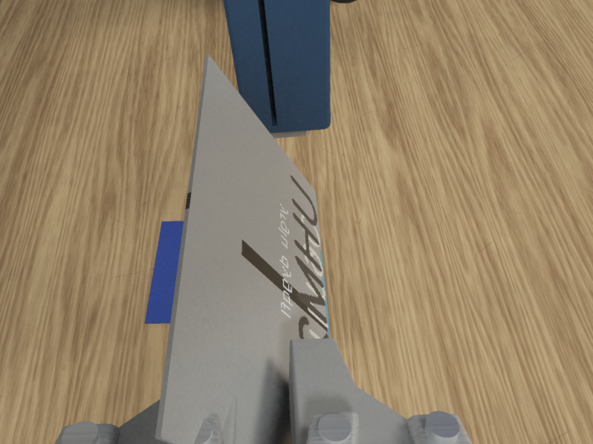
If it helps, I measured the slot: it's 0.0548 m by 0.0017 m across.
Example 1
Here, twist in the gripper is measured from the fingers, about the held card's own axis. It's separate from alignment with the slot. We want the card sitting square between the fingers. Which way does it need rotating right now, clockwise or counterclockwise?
It needs rotating clockwise, by 32°.
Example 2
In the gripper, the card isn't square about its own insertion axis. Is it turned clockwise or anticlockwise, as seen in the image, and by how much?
anticlockwise, 32°
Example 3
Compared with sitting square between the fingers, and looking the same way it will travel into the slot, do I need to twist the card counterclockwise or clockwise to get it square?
clockwise
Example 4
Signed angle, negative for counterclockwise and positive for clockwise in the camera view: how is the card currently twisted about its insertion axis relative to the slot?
-26°
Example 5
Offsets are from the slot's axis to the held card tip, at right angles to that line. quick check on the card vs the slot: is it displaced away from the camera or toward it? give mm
away from the camera, 6.7 mm
